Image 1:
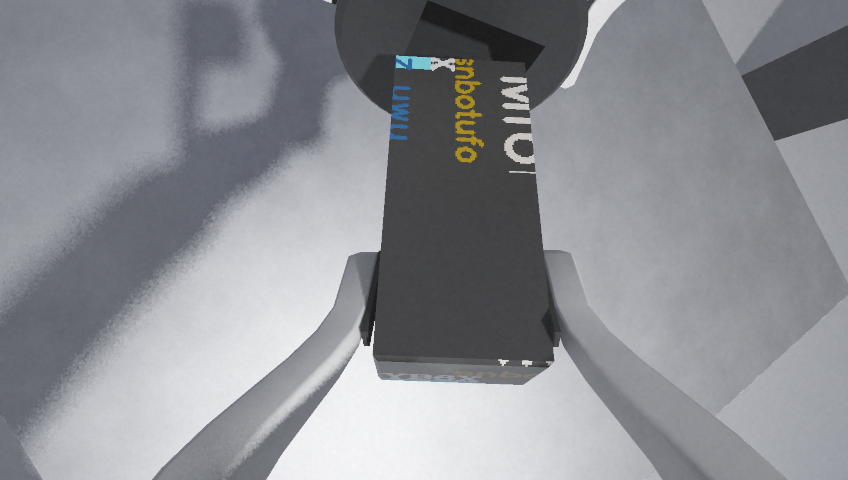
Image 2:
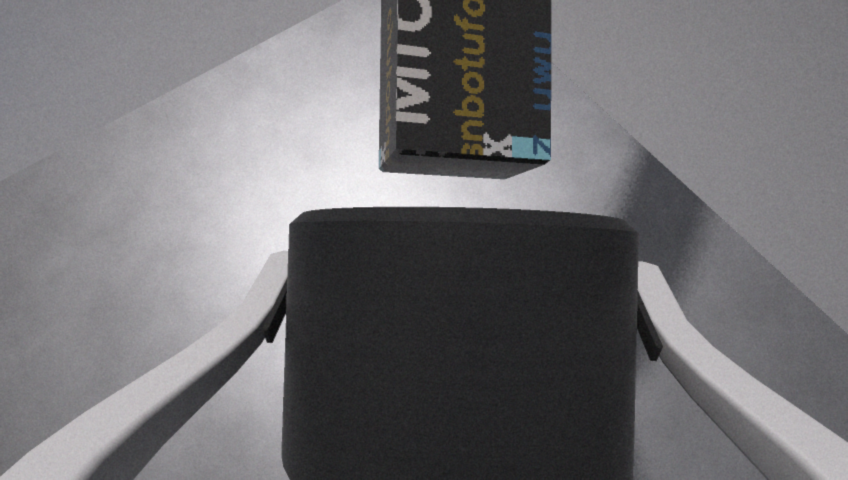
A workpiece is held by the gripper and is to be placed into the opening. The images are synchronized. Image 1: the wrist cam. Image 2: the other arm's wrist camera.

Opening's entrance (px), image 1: (469, 58)
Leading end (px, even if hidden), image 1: (456, 88)
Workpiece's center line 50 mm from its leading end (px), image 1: (456, 251)
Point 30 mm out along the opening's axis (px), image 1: (470, 139)
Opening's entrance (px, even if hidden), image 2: (442, 220)
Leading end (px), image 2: (459, 168)
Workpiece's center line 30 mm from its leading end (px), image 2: (460, 36)
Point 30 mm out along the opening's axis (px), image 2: (446, 84)
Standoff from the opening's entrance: 11.7 mm
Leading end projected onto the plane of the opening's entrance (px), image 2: (457, 221)
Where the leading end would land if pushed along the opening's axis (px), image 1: (456, 58)
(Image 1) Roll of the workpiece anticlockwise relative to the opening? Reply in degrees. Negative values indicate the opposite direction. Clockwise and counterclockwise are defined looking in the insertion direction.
18.9
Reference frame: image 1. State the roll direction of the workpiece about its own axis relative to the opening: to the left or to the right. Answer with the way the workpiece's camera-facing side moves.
Left
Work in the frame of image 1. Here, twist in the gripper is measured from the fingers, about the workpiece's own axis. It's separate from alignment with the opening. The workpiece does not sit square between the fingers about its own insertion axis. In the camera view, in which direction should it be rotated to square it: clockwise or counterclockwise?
Counterclockwise
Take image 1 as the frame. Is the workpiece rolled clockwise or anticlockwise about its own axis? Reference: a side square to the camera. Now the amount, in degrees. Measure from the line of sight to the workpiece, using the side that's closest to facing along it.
Clockwise, 6.3°
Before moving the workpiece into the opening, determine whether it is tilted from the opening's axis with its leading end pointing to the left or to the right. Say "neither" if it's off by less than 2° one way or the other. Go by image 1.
neither
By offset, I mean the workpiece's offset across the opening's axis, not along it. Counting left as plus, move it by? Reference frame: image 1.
-3.7 mm
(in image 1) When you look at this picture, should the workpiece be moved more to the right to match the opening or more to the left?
right
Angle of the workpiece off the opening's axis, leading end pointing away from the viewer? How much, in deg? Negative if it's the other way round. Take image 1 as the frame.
-1.3
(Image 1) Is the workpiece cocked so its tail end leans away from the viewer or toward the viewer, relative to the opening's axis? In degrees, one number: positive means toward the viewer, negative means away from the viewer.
-1.3
